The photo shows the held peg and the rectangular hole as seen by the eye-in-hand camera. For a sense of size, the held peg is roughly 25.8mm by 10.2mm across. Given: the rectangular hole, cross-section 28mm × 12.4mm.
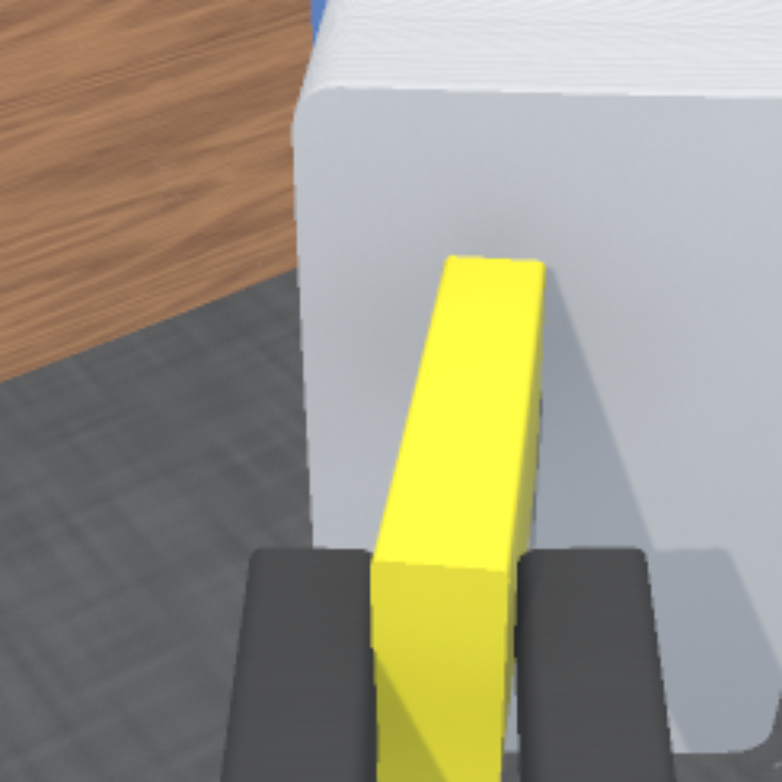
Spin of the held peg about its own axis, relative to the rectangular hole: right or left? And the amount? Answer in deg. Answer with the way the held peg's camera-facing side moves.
1° left

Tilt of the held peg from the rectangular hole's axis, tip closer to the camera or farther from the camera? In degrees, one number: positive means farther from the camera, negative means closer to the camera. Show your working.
Tip at (492, 366)
30 mm back along its center line: (461, 550)
If it were straight, that would be at (485, 570)
The difference has a component of 18.1 px closer to the camera
At about 7.9 px/mm, that's 18.1 / 7.9 = 2.3 mm
Its back end leans asin(2.3 / 30) = 4° that way, so its tip points farther from the camera
Final answer: 4

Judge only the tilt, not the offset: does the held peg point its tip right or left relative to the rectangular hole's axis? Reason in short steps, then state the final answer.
Tip at (492, 366)
30 mm back along its center line: (461, 550)
If it were straight, that would be at (485, 570)
The difference has a component of 24.1 px left
At about 11.5 px/mm, that's 24.1 / 11.5 = 2.1 mm
Its back end leans asin(2.1 / 30) = 4° that way, so its tip points right
Final answer: Right

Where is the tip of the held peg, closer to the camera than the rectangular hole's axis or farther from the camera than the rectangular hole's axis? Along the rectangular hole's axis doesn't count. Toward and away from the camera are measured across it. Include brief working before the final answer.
Tip at (492, 366), rectangular hole at (483, 476)
Gap along the axis ≈ 3.4 mm
Pushed straight in, it lands at (493, 346)
Its miss has a component of 130.6 px closer to the camera
Scale that way ≈ 6.98 px/mm
Offset = 130.6 / 6.98 = 18.7 mm
Final answer: Closer

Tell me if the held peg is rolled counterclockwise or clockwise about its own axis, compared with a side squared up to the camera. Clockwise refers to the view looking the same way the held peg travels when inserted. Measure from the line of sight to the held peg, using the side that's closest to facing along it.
Counterclockwise
